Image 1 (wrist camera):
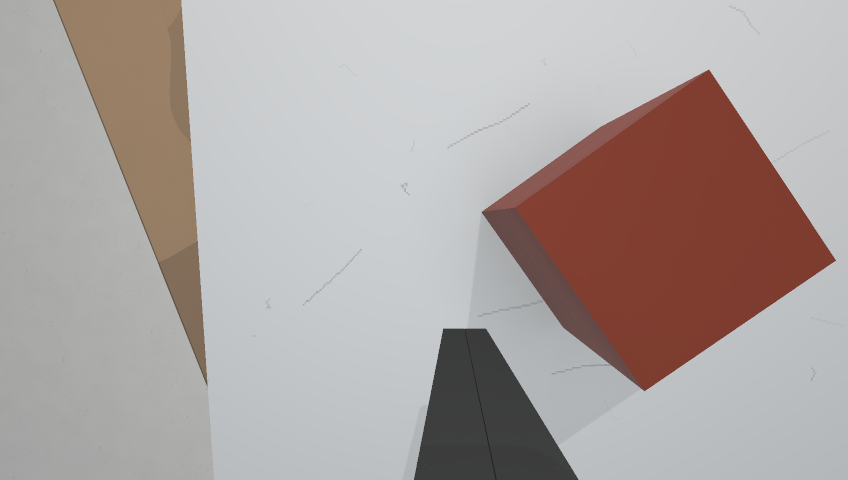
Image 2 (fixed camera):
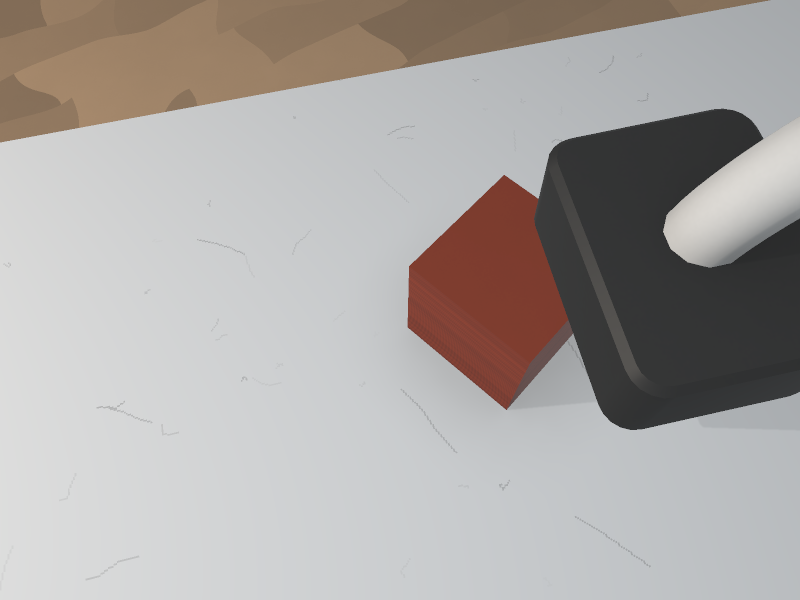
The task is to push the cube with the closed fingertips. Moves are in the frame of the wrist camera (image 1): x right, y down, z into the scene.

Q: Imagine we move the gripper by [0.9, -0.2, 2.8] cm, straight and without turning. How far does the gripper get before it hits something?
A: All the way

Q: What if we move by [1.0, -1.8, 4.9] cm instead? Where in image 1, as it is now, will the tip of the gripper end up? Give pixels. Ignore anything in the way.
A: [475, 266]

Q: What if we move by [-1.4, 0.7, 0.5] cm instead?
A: [411, 367]
